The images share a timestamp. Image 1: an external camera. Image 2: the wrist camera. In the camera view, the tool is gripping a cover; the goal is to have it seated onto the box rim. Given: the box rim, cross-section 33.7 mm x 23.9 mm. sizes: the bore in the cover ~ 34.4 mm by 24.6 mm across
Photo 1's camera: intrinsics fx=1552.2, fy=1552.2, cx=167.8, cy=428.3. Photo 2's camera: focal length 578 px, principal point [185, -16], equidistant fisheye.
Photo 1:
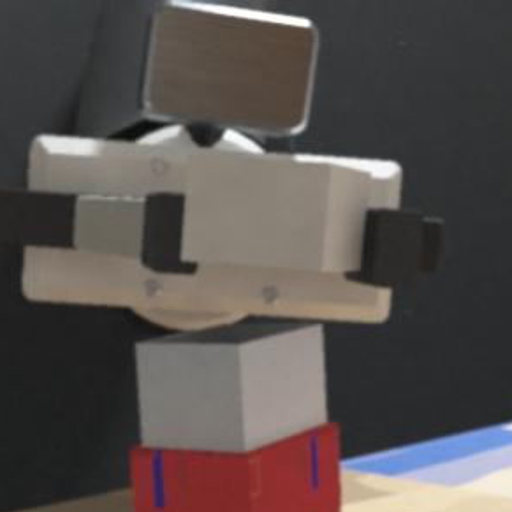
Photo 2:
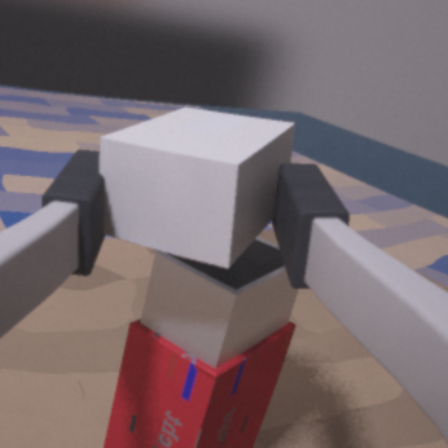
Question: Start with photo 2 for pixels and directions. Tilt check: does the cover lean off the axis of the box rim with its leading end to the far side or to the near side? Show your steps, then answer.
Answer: Leading end at [200, 220]
20 mm back along its center line: [206, 135]
If it were straight, that would be at [218, 137]
The difference has a component of 0.7 px to the near side
At about 1.06 px/mm, that's 0.7 / 1.06 = 0.7 mm
Its rear end leans asin(0.7 / 20) = 2° that way, so its leading end points to the far side
So: far side
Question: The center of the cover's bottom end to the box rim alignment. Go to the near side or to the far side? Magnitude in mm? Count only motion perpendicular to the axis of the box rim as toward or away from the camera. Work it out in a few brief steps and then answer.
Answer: Photo 2: leading end at [200, 220], box rim at [235, 256]
Photo 1: leading end at [275, 265], box rim at [230, 333]
Let g be the gap along the axis, d the offset away from photo 2's camera, and s the offset to the right in photo 2
s ≈ -10.2 mm
In photo 2 it looks 6.3 mm out along the axis: 0.91 g + 0.41 d + 0.02 s = 6.3
In photo 1 it looks 13.6 mm out along the axis: 0.99 g - 0.11 d = 13.6
Solving: g = 12.4 mm, d = -11.7 mm
So: 11.7 mm to the far side
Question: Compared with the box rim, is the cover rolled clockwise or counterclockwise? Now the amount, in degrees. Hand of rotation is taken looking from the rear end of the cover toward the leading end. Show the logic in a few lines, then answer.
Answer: Across its leading end, its midline runs from [143, 206] to [261, 233]
Matched to the box rim, that would run from [152, 202] to [254, 238]
So it's rolled about 14° counterclockwise
So: 14 deg counterclockwise
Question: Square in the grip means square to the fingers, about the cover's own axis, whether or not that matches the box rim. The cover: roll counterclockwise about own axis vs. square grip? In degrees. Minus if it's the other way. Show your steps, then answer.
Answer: Across its leading end, its midline runs from [143, 206] to [261, 233]
Square in the fingers, that would run from [135, 215] to [264, 222]
So it's rolled about 24° clockwise
So: -24
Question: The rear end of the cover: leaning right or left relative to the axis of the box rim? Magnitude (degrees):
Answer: 8 deg left
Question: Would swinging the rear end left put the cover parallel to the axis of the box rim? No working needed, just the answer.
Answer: no
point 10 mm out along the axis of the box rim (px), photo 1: [228, 284]
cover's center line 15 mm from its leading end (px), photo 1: [281, 193]
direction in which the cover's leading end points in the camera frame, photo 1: [-0.07, 0.99, 0.14]
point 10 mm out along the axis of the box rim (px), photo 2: [244, 221]
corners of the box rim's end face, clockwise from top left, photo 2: [155, 252], [235, 226], [308, 257], [236, 295]
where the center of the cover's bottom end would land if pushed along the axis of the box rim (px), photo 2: [189, 267]
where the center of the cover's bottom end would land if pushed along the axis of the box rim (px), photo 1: [278, 324]
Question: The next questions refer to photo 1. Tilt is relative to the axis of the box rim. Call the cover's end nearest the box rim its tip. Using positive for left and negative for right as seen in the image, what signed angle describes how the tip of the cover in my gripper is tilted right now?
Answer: 8°
